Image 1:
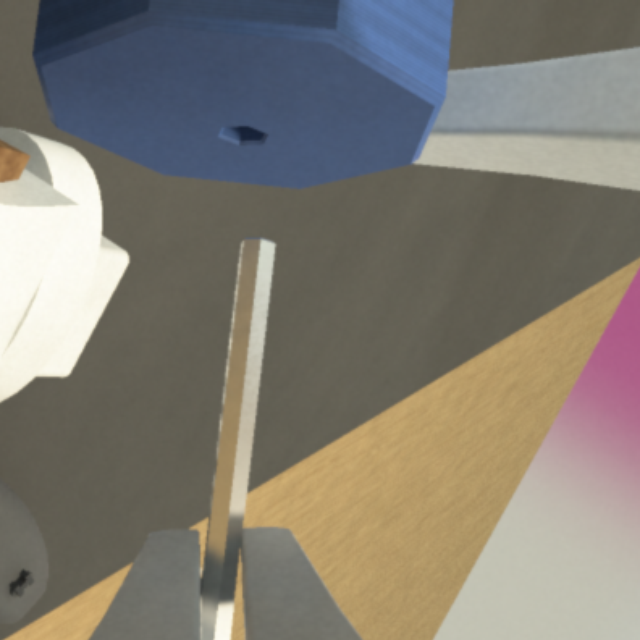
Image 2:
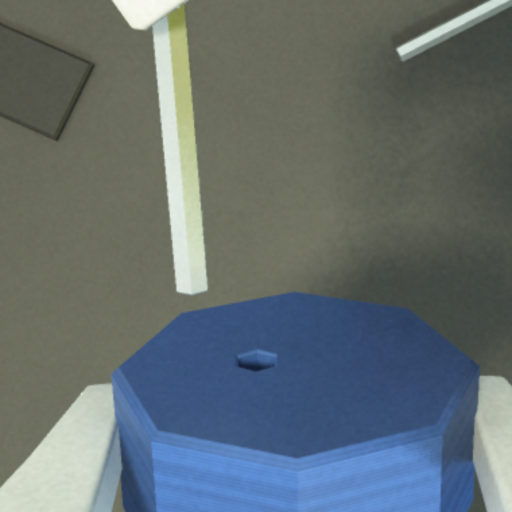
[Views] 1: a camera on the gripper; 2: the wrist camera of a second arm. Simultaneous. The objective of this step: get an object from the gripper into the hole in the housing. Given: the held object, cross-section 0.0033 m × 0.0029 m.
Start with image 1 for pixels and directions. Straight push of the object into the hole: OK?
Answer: Not yet. Swing the object's rear end 2° nearer to the camera, pivoting on its tip. Shift the object 2.3 mm to the left and 5.3 mm nearer to the camera. Then guide it straight in.
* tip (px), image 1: (258, 241)
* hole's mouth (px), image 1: (243, 135)
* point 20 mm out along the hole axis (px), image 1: (219, 360)
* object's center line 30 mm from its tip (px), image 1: (219, 577)
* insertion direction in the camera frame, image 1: [0.10, -0.98, 0.17]
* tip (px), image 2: (192, 289)
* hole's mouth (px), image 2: (256, 360)
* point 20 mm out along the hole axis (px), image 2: (249, 162)
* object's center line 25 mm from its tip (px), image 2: (169, 21)
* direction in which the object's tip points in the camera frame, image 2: [0.04, 0.93, 0.36]
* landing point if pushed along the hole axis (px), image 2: (197, 361)
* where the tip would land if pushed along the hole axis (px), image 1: (266, 160)

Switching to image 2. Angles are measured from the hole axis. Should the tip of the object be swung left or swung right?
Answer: It should be swung left.

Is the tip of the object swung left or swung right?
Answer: It's swung right.
